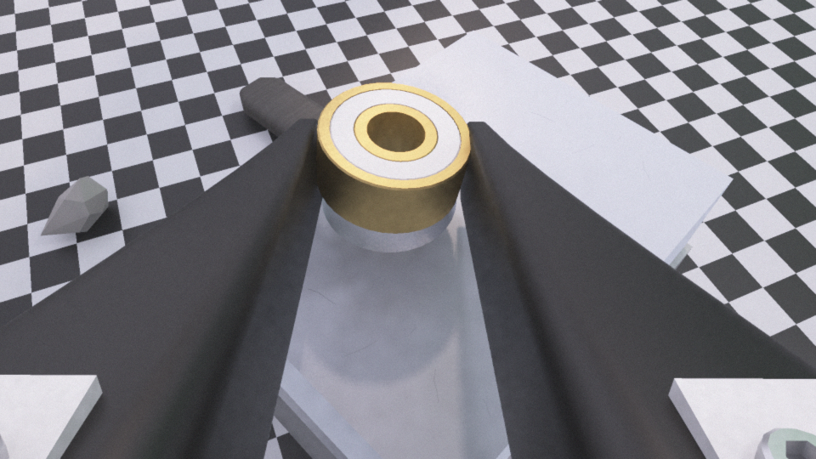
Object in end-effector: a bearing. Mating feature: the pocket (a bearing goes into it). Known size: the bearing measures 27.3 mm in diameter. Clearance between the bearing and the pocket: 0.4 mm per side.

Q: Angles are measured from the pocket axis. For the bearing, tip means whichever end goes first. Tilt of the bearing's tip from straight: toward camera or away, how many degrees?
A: Toward, 1.9°
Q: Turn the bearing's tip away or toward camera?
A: away
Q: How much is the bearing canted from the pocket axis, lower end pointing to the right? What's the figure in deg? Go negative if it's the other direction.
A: -6.4
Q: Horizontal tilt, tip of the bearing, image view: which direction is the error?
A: Left
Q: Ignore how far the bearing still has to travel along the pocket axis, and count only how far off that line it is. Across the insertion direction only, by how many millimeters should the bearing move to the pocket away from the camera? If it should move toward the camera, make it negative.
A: +3.9 mm
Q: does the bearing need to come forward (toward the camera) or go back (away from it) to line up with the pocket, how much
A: back, 3.9 mm
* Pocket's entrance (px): (389, 196)
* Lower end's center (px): (388, 176)
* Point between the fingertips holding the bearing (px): (392, 159)
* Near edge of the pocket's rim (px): (389, 252)
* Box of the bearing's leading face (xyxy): [316, 127, 458, 233]
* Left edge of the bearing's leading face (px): (316, 170)
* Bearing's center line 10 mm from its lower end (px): (395, 138)
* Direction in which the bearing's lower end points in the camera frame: [-0.14, 0.62, 0.77]
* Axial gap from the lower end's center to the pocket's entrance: 10.7 mm
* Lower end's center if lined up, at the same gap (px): (389, 161)
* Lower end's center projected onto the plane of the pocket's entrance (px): (388, 211)
